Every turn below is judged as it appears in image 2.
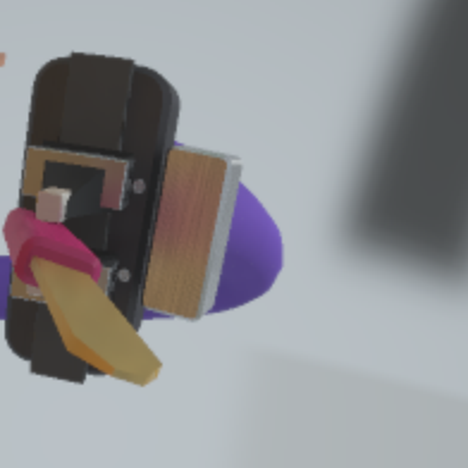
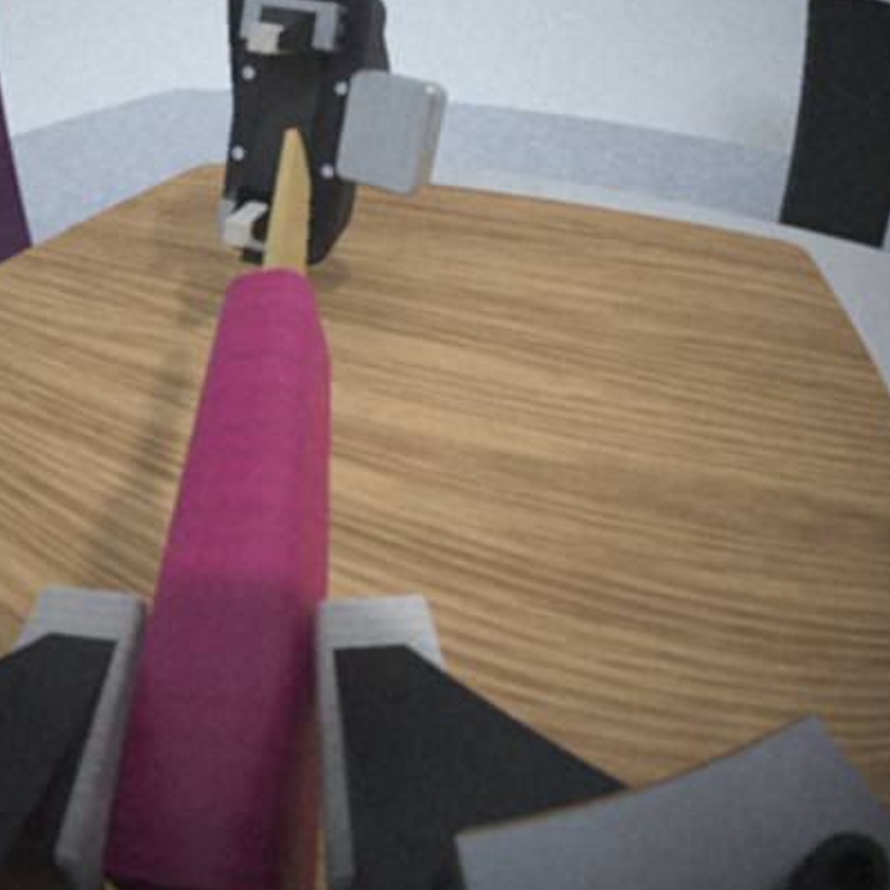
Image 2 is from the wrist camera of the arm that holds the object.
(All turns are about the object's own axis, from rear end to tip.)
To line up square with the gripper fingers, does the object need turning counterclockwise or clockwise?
clockwise
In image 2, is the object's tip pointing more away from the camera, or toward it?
away
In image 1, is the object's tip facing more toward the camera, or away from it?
toward
